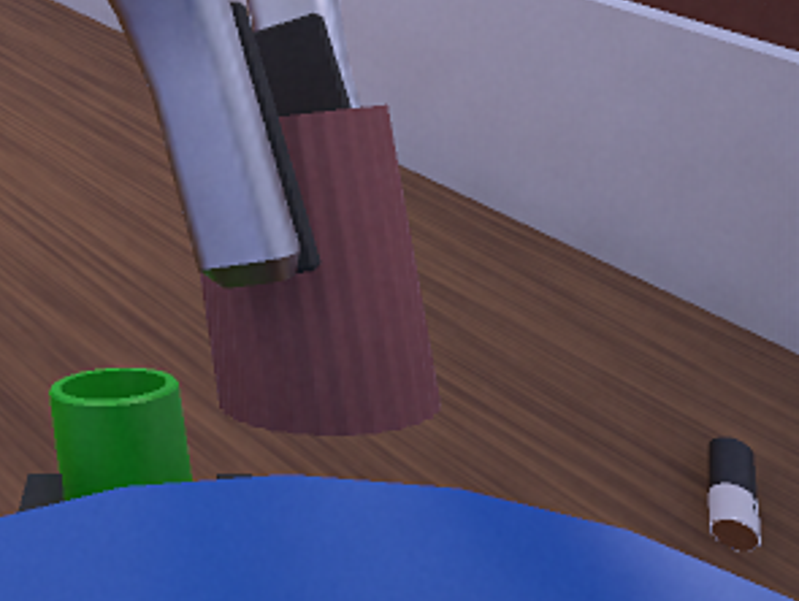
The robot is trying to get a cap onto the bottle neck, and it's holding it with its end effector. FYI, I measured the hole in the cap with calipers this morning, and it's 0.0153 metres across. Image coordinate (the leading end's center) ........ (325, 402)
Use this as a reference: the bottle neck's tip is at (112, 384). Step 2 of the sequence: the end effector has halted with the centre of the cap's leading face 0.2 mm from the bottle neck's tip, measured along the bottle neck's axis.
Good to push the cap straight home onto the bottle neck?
Not yet. Move the cap 21.1 mm left and 10.4 mm to the far side. Then slide it straight on.
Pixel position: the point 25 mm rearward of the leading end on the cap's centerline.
(283, 145)
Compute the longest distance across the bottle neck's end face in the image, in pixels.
129 px
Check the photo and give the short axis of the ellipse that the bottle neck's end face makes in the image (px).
35 px
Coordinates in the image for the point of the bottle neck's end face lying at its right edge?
(178, 381)
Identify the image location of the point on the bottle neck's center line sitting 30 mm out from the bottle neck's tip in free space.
(77, 123)
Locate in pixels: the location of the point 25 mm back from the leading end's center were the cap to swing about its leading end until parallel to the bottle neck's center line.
(283, 145)
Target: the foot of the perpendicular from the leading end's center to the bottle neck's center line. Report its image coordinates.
(112, 382)
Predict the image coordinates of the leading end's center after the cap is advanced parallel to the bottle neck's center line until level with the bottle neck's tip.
(325, 403)
